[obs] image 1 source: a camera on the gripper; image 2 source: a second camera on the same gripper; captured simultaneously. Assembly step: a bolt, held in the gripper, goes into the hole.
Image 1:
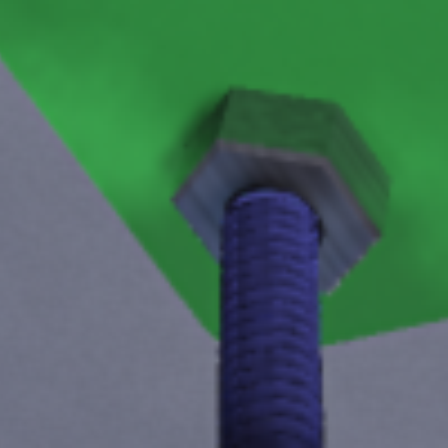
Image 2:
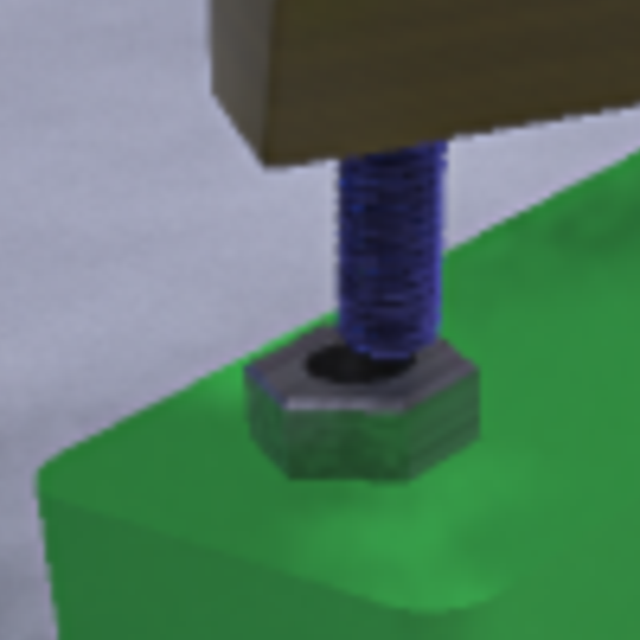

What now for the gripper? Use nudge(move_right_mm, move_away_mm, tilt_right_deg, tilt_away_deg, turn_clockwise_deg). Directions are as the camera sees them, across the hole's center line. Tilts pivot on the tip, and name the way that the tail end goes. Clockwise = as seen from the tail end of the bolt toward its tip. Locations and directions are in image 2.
nudge(-1.7, -0.6, -4, 11, 0)
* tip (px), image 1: (268, 222)
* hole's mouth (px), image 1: (273, 222)
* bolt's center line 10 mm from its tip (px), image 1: (270, 377)
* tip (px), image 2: (388, 329)
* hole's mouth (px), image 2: (359, 361)
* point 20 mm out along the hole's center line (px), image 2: (335, 1)
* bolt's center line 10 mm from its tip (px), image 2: (391, 169)
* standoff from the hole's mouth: 2 mm
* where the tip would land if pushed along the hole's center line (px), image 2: (389, 355)
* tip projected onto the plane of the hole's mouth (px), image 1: (273, 201)
